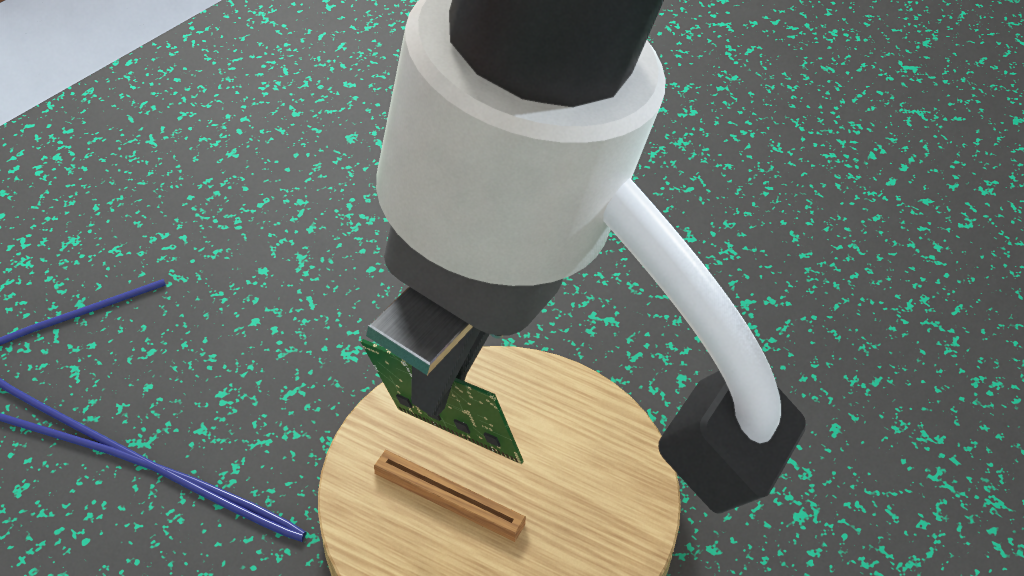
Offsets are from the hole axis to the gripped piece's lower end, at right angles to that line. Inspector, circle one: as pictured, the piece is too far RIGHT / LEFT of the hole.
Right
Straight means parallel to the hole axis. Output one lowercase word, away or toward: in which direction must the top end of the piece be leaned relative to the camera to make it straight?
away
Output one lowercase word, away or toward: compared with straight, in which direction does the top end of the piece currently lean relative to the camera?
toward
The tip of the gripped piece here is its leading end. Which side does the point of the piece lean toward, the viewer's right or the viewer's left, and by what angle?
The viewer's right, 14°
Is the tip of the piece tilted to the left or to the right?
The tip is tilted to the right.
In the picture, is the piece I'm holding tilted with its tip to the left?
No
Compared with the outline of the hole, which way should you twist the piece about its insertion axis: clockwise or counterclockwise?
Twist it counterclockwise.
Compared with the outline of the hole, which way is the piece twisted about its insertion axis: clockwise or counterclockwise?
It's twisted clockwise.
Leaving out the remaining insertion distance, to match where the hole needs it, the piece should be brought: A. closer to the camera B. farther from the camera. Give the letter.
A
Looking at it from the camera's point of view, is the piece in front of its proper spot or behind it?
behind
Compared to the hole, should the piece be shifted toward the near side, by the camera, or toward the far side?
Toward the near side, 2.7 mm.
